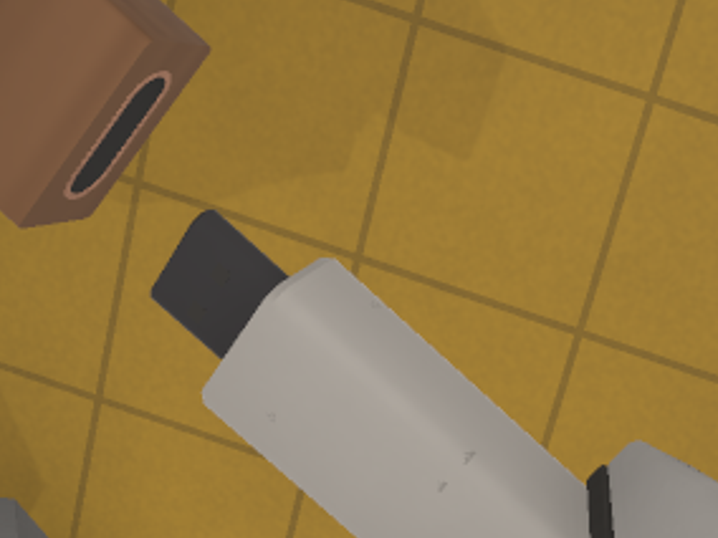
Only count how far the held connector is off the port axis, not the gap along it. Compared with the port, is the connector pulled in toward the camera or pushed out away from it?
Pushed out
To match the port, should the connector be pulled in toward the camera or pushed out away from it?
Pulled in
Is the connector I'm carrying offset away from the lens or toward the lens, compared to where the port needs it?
It's offset away from the lens.
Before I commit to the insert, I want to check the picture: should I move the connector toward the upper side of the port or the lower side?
Move it toward the upper side in the picture.
